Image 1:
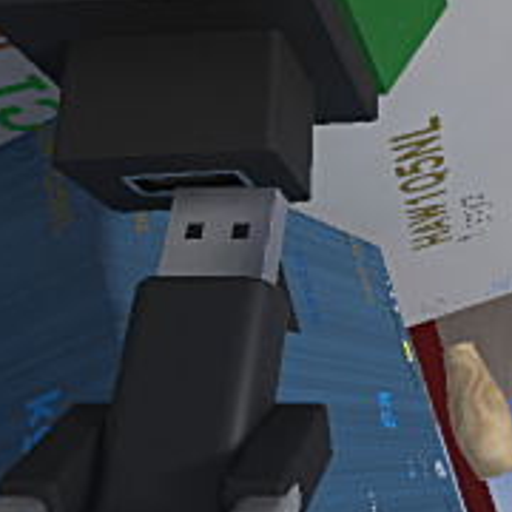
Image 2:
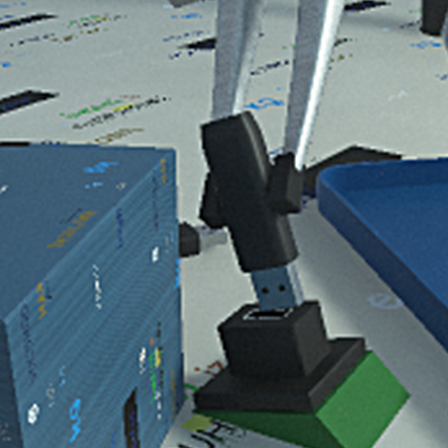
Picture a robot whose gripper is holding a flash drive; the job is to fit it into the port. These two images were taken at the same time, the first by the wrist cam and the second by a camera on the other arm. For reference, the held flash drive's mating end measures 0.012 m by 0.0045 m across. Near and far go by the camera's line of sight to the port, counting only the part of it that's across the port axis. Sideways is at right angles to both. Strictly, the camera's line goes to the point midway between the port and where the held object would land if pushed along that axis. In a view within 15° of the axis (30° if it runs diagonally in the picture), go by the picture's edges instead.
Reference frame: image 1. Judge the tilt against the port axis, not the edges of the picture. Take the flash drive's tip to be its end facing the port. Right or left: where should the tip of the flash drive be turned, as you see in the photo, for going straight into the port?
left
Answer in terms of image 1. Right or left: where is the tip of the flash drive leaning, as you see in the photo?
right
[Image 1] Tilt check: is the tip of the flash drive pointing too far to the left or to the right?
right
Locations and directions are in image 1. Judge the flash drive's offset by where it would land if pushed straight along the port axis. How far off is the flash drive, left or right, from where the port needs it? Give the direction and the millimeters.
5 mm right
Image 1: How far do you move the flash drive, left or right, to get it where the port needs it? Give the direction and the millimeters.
5 mm left
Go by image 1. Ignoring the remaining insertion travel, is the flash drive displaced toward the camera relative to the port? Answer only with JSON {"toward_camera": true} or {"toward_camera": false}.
{"toward_camera": true}
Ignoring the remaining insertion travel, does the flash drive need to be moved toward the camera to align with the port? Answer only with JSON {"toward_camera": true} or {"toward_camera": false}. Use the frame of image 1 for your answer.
{"toward_camera": false}
